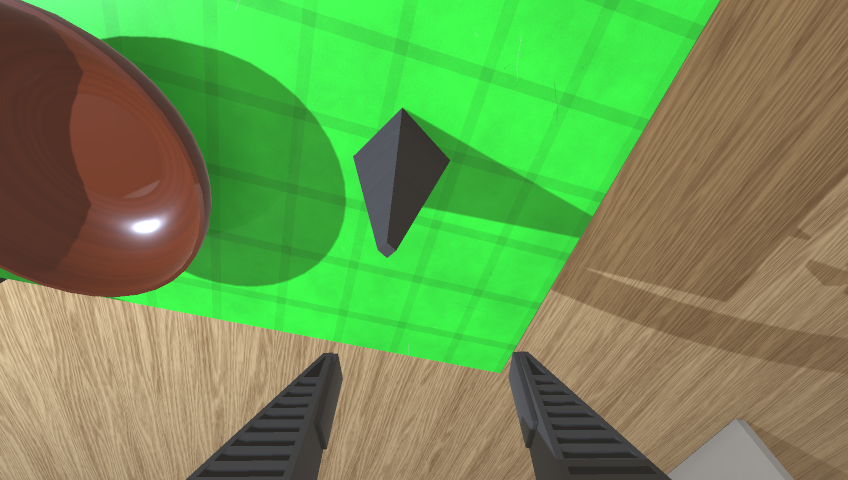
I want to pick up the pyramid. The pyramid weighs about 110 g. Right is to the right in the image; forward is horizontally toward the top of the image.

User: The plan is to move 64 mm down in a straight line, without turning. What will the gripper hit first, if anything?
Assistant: Nothing
